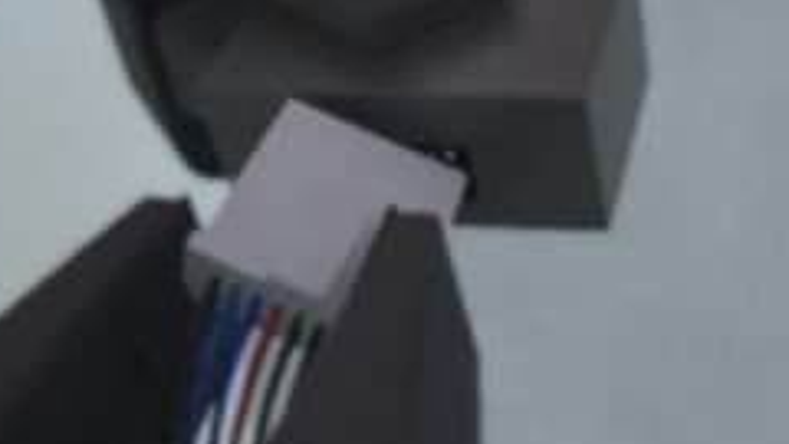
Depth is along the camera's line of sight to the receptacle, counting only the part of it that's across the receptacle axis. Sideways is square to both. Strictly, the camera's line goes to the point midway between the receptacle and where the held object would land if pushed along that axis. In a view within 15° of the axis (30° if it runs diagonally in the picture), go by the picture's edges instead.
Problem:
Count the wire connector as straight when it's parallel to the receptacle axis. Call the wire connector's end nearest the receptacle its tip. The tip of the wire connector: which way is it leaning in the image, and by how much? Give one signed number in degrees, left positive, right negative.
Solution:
-2°

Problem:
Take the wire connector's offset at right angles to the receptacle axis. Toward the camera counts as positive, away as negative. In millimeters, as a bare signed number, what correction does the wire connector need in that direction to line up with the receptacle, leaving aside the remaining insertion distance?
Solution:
-2.8

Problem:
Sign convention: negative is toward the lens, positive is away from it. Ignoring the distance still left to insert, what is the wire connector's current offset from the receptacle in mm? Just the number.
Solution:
-2.8

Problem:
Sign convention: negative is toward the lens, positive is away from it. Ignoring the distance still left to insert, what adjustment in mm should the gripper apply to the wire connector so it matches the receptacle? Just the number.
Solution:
2.8

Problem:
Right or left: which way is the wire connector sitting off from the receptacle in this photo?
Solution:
left

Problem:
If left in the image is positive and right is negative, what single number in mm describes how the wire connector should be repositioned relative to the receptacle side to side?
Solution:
-1.5 mm

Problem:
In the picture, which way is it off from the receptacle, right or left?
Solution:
left

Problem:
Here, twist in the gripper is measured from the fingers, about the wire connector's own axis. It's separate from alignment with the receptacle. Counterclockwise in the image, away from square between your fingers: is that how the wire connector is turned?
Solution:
No

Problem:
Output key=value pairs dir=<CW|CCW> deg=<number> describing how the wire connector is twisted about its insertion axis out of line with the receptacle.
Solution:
dir=CW deg=26
